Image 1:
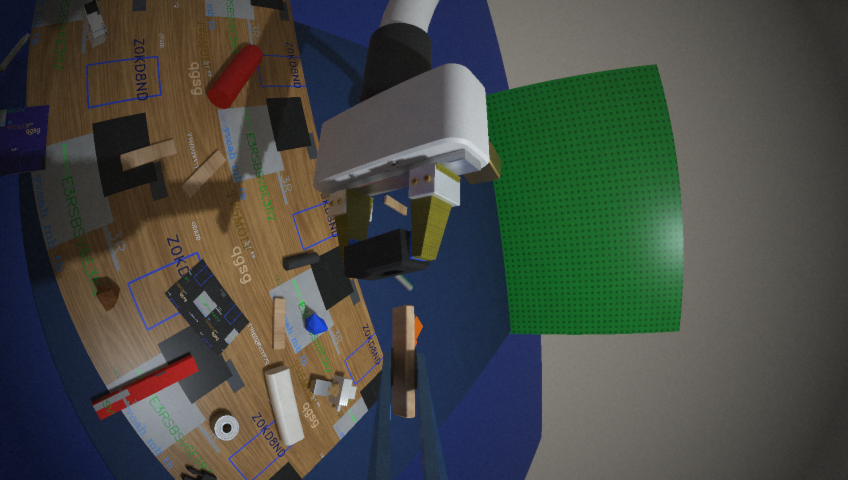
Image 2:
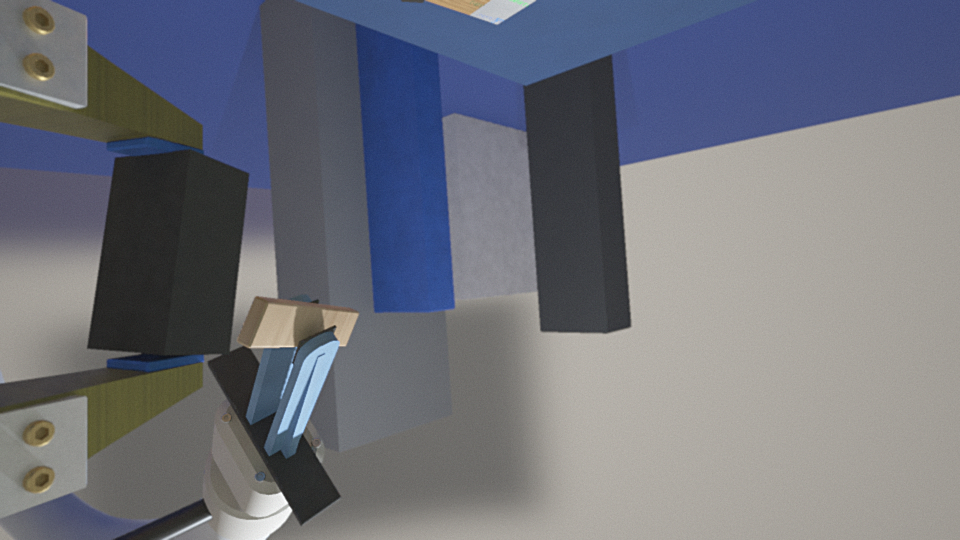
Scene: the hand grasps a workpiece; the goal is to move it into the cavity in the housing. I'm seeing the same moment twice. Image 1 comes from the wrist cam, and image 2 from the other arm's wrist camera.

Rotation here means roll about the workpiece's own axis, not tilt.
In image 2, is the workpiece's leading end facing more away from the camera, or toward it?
toward
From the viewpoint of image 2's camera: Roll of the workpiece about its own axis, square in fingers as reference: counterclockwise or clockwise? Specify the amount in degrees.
counterclockwise, 29°
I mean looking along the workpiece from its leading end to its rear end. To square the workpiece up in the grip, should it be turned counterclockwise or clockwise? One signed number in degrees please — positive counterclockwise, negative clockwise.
-29
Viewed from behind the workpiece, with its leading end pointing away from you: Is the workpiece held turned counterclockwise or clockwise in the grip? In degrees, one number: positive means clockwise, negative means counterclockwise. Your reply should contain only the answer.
29
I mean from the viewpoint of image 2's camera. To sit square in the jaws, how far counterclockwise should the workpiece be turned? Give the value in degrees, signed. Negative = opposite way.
-29
